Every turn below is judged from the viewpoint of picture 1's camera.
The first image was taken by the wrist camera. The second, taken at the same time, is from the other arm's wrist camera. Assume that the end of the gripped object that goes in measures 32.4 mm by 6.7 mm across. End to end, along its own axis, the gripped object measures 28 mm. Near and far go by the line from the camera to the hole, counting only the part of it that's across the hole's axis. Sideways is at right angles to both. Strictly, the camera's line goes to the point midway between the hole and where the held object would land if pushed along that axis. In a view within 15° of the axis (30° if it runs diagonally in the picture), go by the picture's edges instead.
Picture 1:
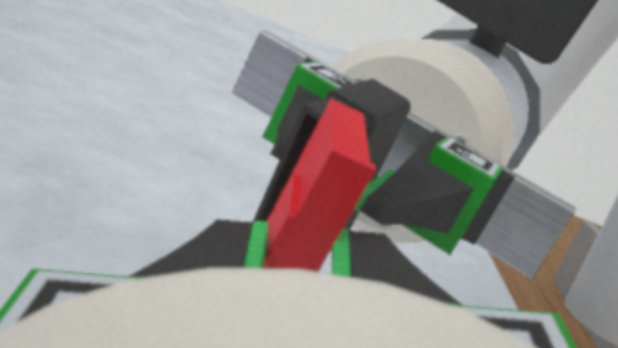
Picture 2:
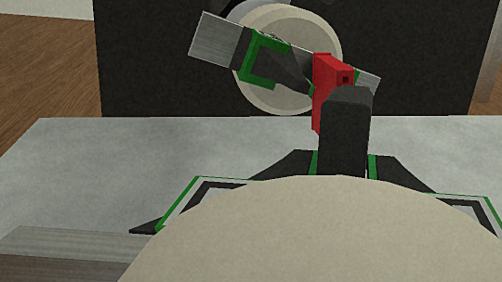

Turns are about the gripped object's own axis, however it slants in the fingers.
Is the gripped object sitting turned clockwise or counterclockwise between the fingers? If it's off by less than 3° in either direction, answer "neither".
Clockwise

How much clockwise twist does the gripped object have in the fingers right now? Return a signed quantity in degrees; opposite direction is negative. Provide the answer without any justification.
+21

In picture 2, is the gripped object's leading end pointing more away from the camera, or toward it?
Toward
